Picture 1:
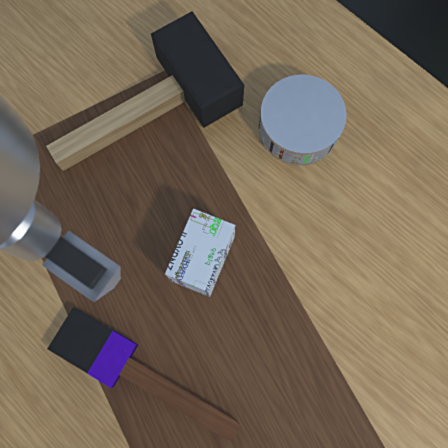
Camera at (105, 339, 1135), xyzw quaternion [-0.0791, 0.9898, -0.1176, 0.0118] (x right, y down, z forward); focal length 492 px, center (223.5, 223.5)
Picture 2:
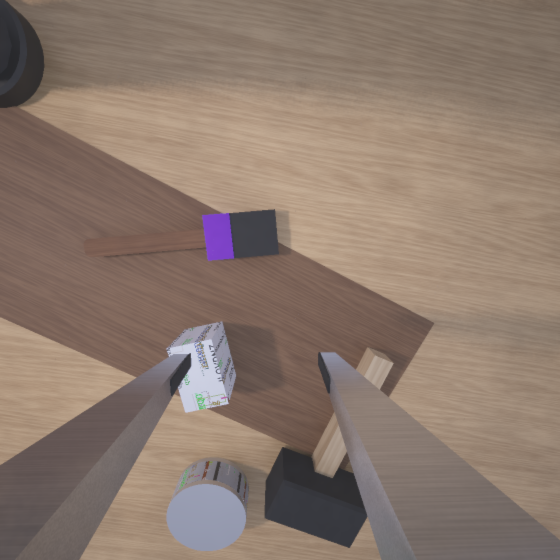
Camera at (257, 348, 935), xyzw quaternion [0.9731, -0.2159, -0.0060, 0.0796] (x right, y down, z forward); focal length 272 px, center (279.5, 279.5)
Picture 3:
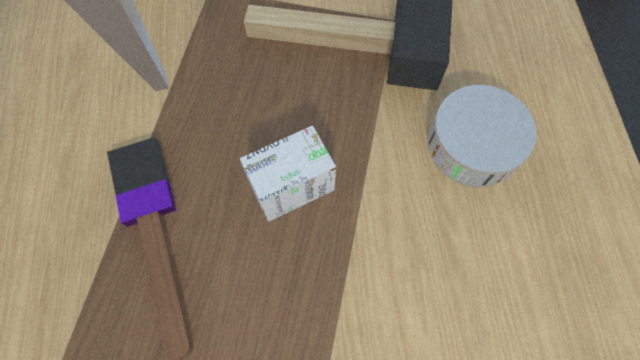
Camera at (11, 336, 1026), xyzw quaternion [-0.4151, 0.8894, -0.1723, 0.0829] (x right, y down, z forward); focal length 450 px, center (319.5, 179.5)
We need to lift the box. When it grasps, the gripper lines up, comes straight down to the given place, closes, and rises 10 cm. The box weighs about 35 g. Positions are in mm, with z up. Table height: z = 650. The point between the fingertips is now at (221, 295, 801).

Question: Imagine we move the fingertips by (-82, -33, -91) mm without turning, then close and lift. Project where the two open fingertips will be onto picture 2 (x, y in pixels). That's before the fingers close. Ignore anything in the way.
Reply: (157, 382) and (232, 381)

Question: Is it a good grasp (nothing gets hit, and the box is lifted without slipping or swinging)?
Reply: No.

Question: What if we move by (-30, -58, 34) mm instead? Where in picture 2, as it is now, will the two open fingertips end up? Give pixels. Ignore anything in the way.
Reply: (168, 537) and (320, 533)

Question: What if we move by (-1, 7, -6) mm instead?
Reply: (187, 344) and (309, 343)

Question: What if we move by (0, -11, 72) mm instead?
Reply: (129, 518) and (378, 512)

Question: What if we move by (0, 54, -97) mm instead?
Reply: (195, 253) and (274, 253)
